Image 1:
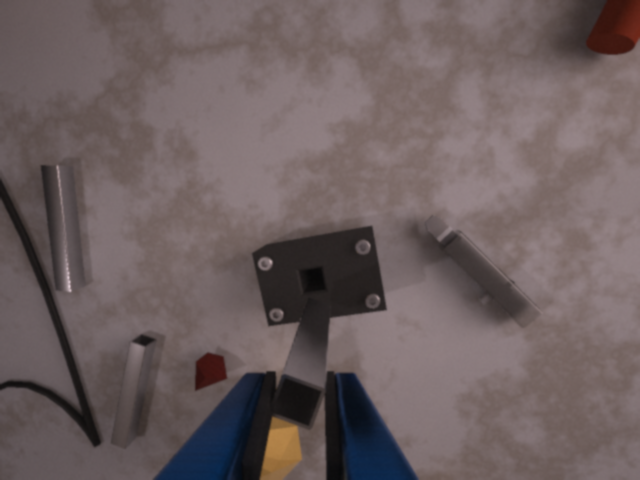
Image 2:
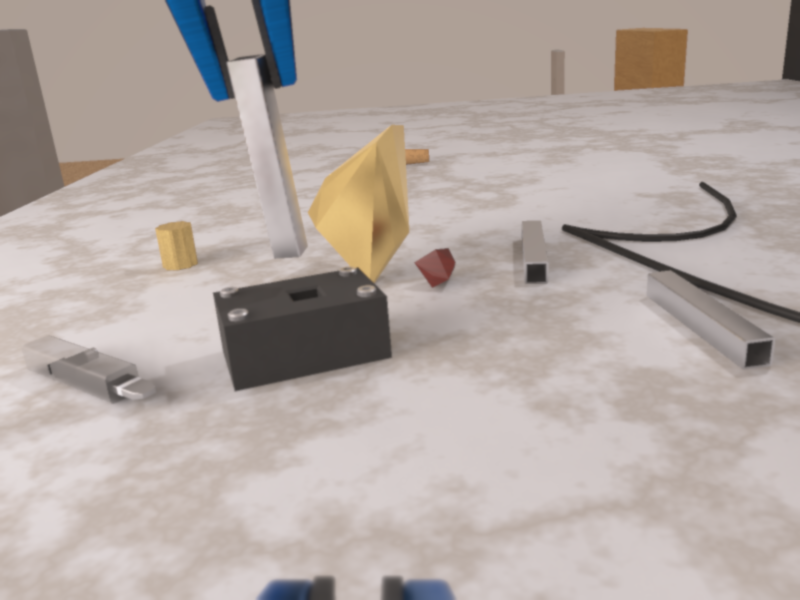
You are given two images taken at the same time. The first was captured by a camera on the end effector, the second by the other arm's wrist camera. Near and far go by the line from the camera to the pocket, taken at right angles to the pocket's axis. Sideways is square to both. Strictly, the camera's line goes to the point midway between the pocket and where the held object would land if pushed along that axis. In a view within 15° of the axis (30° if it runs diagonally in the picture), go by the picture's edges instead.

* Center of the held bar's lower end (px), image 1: (315, 312)
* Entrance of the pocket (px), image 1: (311, 280)
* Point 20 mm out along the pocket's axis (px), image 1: (303, 295)
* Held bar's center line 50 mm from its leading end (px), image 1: (304, 367)
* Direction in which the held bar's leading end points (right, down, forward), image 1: [0.05, -0.08, 1.00]
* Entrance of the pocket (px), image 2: (305, 293)
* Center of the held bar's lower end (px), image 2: (291, 252)
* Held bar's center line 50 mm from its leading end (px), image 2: (258, 110)
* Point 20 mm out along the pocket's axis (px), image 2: (298, 237)
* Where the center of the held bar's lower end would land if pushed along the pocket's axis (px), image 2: (295, 285)
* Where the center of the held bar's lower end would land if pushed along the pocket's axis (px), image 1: (319, 302)
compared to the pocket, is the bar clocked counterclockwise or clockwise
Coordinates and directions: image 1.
clockwise
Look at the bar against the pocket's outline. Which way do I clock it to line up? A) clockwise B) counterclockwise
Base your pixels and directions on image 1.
B
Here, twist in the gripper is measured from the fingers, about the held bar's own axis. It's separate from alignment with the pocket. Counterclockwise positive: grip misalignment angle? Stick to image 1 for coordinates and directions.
-19°
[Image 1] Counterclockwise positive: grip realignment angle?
+19°
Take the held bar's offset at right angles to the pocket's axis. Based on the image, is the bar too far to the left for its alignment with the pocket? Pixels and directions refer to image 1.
No
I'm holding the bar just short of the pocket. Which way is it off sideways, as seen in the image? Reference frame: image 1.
Right.
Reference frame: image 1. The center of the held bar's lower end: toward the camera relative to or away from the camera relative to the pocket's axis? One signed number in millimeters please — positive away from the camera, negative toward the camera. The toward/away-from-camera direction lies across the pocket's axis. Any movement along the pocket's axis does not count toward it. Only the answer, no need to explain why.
7.5
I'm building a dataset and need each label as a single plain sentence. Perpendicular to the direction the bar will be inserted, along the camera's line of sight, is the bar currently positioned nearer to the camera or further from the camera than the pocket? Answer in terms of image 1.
It is positioned further from the camera.
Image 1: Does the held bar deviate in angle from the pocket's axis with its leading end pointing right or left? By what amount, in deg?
Left, 2°
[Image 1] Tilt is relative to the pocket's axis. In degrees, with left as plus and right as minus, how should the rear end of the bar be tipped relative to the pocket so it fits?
+2°
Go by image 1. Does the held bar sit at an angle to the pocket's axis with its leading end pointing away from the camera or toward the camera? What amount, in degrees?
Away, 7°
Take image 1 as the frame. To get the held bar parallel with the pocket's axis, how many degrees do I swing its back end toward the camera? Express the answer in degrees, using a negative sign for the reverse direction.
-7
